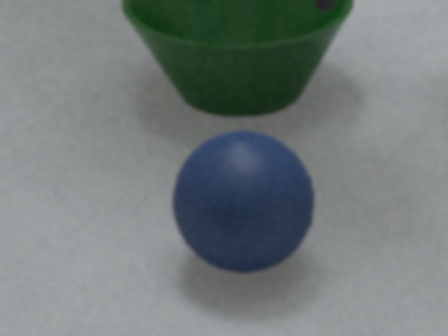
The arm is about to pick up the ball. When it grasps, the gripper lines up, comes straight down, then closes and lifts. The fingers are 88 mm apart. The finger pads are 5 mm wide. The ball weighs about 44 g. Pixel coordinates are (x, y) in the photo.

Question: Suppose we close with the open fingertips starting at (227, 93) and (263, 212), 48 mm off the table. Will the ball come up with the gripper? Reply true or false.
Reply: false
